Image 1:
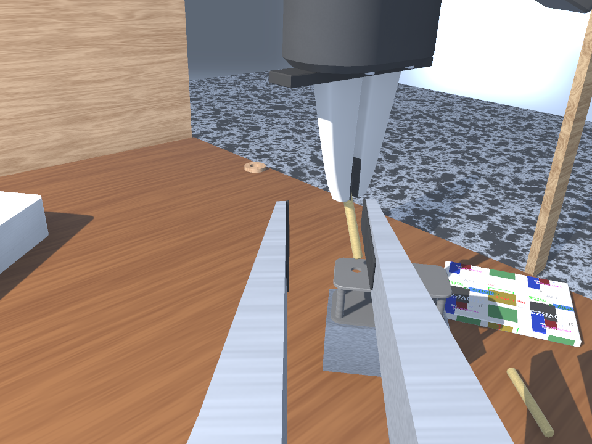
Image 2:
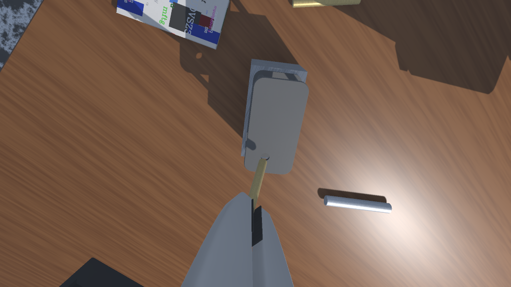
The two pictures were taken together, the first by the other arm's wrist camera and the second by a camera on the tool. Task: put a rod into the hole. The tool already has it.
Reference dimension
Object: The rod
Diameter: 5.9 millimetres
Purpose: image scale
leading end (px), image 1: (358, 257)
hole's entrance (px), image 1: (356, 269)
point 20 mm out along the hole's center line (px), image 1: (359, 241)
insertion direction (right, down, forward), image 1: [-0.03, 0.90, 0.43]
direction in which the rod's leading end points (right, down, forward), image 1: [0.19, 0.96, 0.22]
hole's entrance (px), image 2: (265, 156)
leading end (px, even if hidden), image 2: (263, 161)
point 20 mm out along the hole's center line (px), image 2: (266, 171)
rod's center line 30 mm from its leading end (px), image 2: (253, 193)
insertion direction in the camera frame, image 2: [0.00, -0.43, 0.90]
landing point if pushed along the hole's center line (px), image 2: (262, 156)
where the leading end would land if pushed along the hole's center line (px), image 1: (357, 268)
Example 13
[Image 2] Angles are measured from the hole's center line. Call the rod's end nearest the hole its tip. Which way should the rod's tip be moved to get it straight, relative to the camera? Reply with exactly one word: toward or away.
away
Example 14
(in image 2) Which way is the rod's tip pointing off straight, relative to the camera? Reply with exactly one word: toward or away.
toward
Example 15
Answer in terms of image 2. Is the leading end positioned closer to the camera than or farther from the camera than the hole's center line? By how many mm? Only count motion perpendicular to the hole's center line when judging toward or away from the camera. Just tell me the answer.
closer, 0.8 mm
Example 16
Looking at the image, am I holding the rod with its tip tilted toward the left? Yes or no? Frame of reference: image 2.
No
